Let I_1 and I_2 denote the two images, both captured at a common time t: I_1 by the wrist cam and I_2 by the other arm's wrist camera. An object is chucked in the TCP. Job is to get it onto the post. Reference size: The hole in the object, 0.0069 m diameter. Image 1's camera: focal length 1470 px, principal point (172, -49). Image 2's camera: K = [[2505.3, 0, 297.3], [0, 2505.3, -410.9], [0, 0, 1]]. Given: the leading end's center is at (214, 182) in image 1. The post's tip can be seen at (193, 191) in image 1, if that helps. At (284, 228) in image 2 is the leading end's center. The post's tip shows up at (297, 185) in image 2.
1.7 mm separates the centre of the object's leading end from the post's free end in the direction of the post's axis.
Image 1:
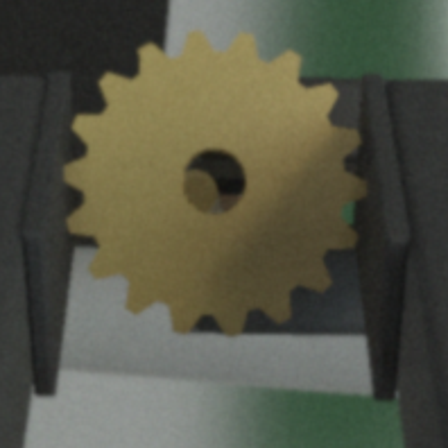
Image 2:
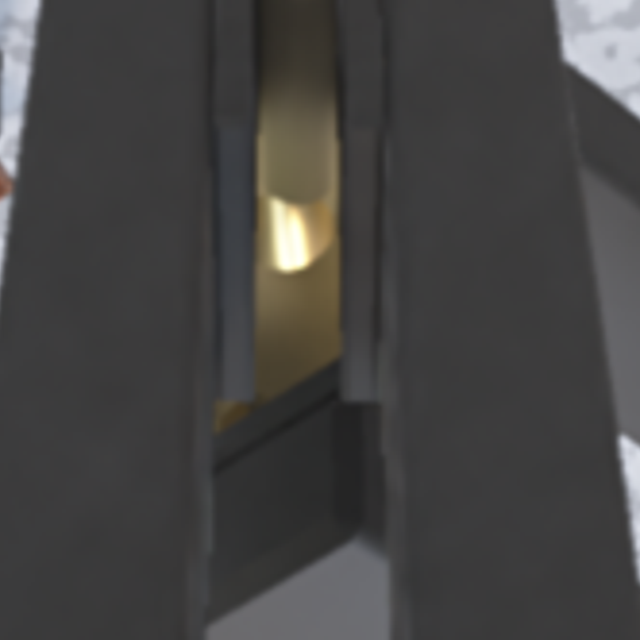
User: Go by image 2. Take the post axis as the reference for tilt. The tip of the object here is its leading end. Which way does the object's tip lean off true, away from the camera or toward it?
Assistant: Away
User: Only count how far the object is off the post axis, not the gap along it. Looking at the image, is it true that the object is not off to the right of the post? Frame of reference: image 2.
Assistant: Yes
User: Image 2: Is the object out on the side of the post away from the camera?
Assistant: No
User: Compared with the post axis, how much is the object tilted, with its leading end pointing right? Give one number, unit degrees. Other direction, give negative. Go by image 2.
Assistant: -5.4
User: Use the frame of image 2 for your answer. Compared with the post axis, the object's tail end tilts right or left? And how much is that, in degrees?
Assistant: right, 5.4°
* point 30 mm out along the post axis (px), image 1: (178, 158)
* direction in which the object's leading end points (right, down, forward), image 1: [0.03, 0.17, 0.99]
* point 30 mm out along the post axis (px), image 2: (297, 446)
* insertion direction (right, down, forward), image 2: [0.00, -0.80, -0.60]
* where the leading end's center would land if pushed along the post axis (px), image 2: (284, 212)
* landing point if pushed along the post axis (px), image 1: (214, 183)
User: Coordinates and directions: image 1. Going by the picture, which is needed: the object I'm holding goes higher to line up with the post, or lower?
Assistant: lower
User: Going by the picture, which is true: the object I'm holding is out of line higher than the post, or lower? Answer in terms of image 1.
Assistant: higher
